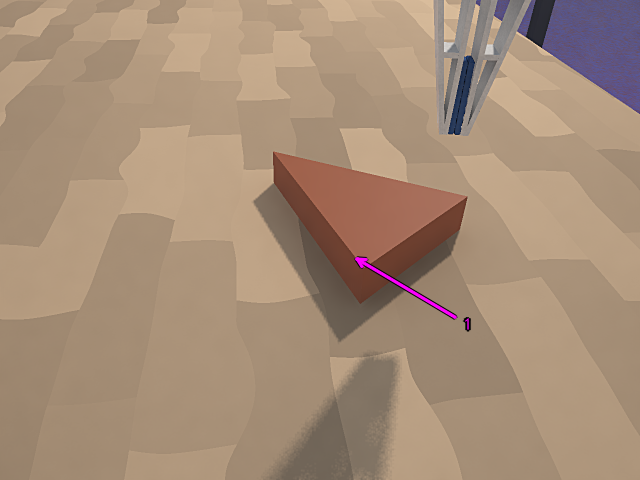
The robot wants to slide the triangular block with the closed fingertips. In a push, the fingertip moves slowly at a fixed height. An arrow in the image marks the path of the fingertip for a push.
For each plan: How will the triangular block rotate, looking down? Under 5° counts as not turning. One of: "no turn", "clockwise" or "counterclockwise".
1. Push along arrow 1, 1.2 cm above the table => clockwise
